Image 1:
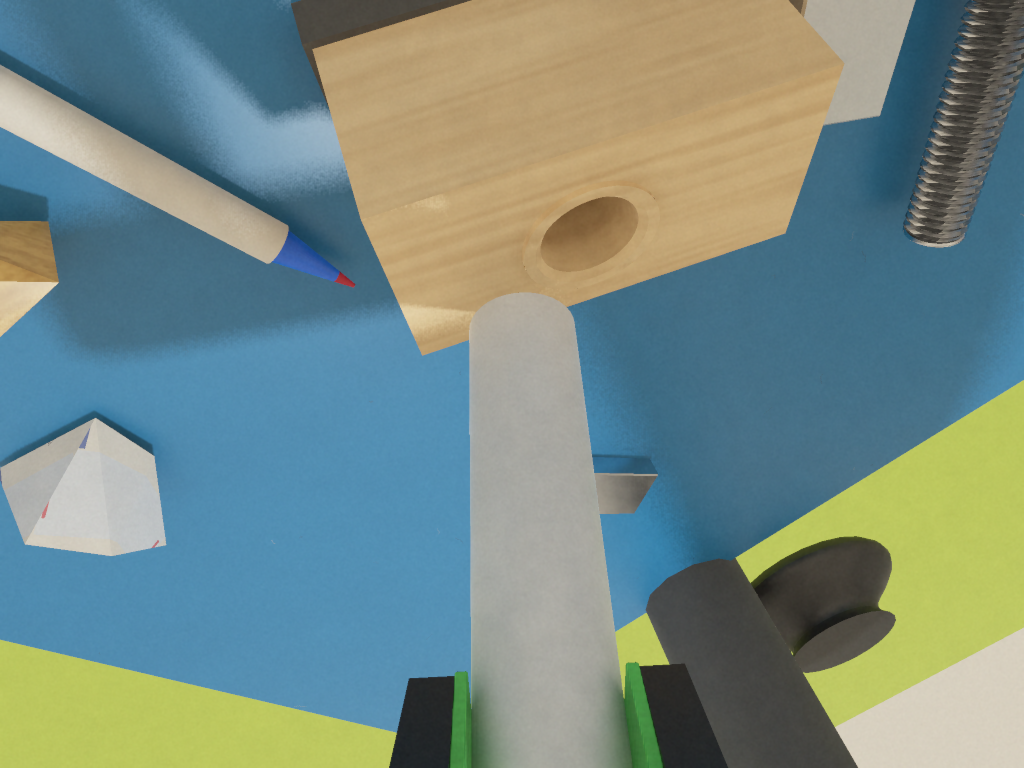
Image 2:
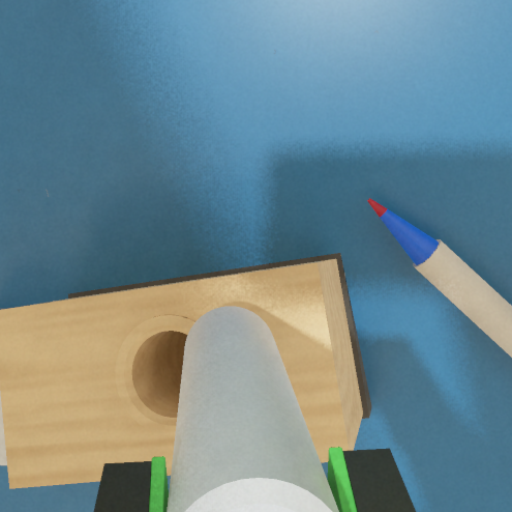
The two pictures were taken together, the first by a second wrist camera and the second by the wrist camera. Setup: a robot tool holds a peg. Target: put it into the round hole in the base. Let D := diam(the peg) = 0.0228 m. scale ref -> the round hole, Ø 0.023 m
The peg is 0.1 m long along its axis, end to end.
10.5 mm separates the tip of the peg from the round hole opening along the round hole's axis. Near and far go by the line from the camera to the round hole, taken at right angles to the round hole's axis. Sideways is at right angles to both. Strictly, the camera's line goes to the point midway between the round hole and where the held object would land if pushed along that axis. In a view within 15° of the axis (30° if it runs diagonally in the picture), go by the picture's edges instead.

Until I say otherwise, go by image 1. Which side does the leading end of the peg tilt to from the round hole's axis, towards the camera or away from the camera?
Away
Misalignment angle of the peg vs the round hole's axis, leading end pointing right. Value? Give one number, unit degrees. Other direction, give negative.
12
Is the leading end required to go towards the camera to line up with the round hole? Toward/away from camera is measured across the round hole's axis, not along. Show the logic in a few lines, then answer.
Image 1: leading end at [521, 323], round hole at [592, 241]
Image 2: leading end at [229, 349], round hole at [169, 374]
Let g be the gap along the axis, d the offset away from image 1's camera, and s the offset to the right in image 1
s ≈ -21.3 mm
In image 1 it looks 8.4 mm out along the axis: 0.8 g + 0.59 d + 0.05 s = 8.4
In image 2 it looks 1.7 mm across the axis (down is positive): -0.99 d - 0.16 s = 1.7
Solving: g = 10.6 mm, d = 1.7 mm
Final answer: Yes
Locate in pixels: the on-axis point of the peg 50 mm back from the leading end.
[536, 536]
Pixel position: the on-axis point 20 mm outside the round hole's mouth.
[627, 312]
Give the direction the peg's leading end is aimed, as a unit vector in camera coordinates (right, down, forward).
[-0.05, -0.79, 0.61]
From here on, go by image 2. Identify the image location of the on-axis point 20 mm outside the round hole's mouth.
[143, 389]
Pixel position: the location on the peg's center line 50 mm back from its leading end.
[239, 423]
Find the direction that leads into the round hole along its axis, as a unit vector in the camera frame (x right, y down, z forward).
[0.26, 0.12, 0.96]
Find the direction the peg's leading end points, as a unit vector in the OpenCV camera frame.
[-0.01, 0.01, 1.00]
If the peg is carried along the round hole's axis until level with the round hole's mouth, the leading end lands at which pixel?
[239, 344]
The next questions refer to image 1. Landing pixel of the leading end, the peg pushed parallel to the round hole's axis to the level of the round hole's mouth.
[506, 286]
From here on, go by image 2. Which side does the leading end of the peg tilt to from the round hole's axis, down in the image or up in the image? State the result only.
Up
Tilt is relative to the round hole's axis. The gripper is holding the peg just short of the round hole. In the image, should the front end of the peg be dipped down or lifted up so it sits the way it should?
down
